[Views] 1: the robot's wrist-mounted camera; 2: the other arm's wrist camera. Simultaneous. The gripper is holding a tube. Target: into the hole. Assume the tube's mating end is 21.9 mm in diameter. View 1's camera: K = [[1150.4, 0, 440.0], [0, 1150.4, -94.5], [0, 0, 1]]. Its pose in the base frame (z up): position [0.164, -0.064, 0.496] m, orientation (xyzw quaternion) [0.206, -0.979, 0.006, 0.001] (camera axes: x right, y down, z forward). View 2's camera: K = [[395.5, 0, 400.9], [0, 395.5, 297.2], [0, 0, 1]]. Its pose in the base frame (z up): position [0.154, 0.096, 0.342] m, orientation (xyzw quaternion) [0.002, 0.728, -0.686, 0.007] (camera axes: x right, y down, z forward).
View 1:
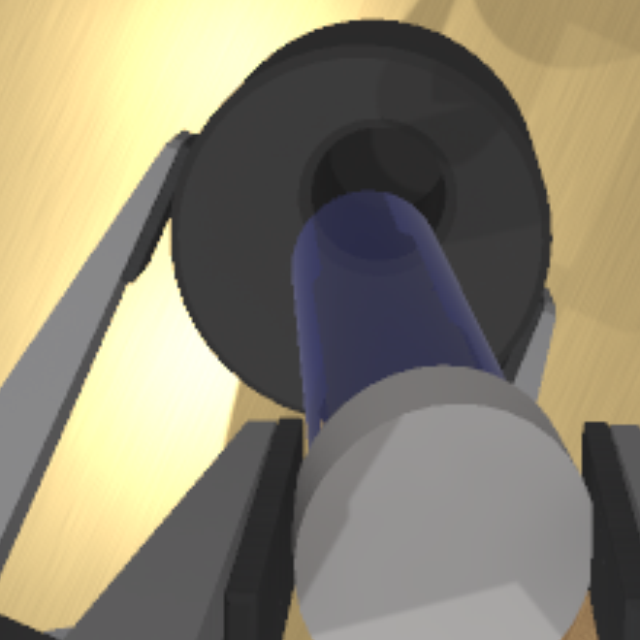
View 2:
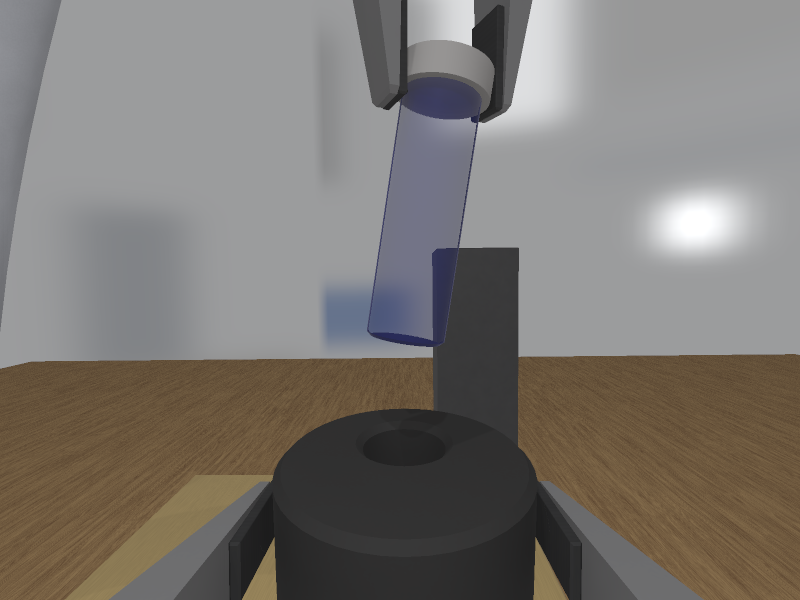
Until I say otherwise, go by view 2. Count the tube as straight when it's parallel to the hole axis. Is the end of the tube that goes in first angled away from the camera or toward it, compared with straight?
toward
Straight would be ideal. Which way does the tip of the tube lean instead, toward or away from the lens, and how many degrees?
Toward the lens, 4°
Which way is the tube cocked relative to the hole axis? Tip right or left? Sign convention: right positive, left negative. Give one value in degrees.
-9
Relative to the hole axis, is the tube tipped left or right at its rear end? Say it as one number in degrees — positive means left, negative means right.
-9
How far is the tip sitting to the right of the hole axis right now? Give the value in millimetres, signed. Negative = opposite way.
+0.3
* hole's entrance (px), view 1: (377, 197)
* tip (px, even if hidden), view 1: (365, 261)
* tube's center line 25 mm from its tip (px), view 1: (384, 327)
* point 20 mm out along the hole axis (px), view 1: (370, 234)
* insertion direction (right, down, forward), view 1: [0.01, -0.04, 1.00]
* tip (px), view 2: (405, 339)
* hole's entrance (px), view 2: (404, 440)
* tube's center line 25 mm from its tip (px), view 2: (418, 250)
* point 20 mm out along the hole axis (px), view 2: (403, 373)
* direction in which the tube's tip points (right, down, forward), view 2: [-0.15, 0.99, 0.04]
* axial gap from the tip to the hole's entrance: 30.0 mm
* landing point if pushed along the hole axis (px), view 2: (405, 441)
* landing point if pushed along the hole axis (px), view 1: (377, 202)
